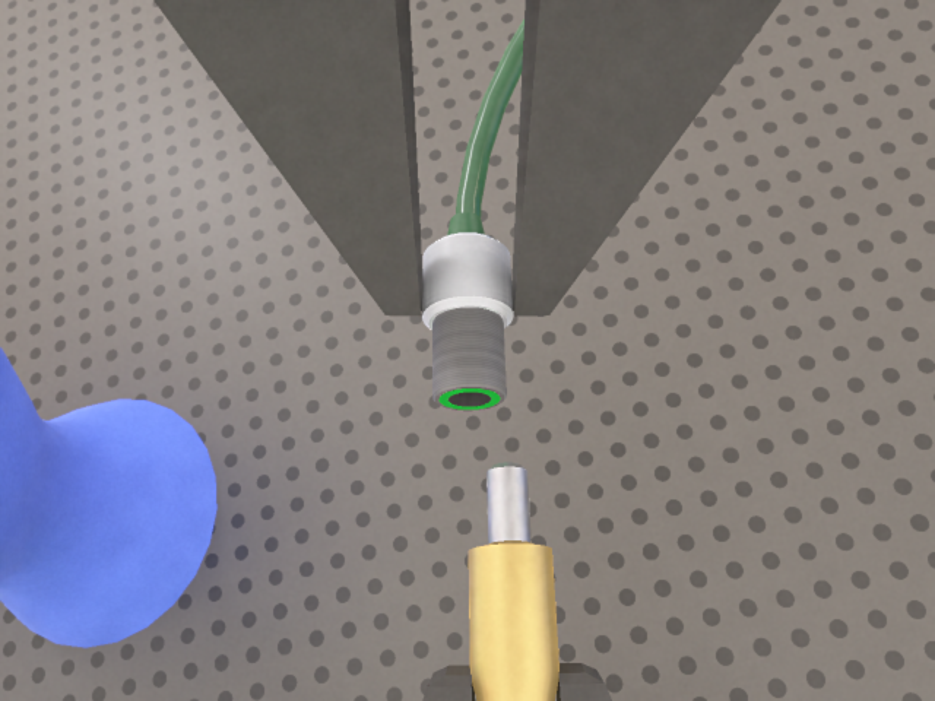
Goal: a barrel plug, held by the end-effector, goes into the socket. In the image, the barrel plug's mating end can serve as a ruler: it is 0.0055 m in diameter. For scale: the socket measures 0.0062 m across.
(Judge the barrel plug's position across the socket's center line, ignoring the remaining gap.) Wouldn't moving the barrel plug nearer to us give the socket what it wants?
No
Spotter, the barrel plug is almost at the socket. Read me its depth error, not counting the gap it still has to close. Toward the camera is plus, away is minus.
+2.0 mm
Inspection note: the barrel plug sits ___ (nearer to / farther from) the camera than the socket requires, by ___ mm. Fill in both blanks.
Nearer to, 2.0 mm
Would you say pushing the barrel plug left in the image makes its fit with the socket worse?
No
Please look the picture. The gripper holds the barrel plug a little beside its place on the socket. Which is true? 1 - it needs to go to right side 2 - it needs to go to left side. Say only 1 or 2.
2
